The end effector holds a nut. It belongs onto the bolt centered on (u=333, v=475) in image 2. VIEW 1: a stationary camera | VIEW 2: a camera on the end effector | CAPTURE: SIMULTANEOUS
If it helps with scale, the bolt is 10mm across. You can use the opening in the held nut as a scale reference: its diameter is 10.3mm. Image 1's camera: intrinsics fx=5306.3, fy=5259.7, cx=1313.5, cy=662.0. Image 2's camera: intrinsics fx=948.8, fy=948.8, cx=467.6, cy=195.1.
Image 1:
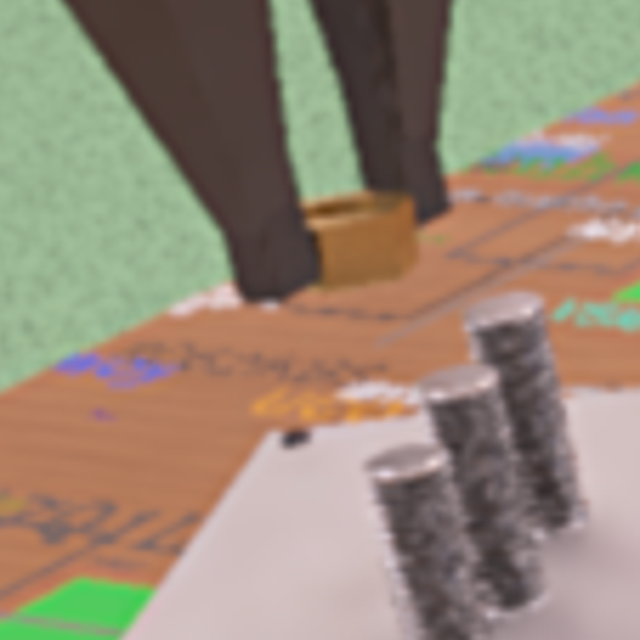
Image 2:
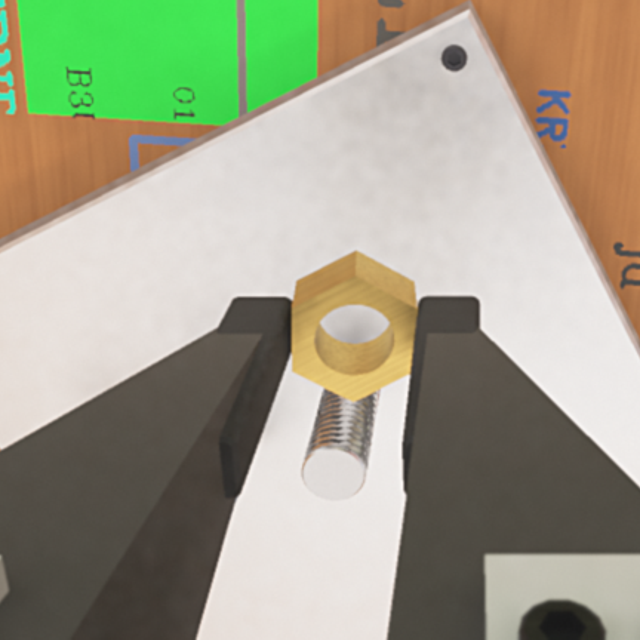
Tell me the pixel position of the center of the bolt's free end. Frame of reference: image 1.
(501,306)

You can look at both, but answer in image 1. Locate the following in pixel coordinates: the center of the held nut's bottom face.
(348,275)

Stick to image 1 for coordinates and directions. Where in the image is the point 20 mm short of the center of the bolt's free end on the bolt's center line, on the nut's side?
(465,147)

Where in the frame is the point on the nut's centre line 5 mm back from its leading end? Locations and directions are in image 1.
(342,236)

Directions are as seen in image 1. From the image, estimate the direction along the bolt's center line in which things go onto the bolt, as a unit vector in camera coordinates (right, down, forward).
[0.15, 0.91, 0.38]

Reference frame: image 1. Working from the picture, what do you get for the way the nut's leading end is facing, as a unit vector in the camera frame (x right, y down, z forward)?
[0.09, 0.95, 0.31]

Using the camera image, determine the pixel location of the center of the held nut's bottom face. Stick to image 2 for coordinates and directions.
(355,310)

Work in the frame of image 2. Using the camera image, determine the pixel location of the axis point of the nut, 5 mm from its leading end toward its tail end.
(354,327)

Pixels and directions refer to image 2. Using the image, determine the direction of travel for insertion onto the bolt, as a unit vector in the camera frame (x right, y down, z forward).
[0.00, -0.34, 0.94]

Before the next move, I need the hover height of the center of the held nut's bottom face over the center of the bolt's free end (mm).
0.9 mm

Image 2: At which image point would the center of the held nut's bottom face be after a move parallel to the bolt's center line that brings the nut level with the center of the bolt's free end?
(356,307)

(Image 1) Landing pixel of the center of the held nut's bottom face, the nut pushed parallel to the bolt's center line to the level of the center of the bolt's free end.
(349,282)

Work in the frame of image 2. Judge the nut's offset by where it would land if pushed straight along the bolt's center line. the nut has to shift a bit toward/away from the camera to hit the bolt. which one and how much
away, 28.1 mm

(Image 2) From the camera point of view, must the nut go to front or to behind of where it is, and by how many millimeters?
To behind, 28.1 mm

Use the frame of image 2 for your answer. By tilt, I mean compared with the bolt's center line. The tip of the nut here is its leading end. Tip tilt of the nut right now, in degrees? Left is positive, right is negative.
+6°

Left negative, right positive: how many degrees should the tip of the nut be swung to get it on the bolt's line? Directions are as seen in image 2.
6°

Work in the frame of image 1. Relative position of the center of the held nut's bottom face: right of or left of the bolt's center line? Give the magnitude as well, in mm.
left, 16.9 mm
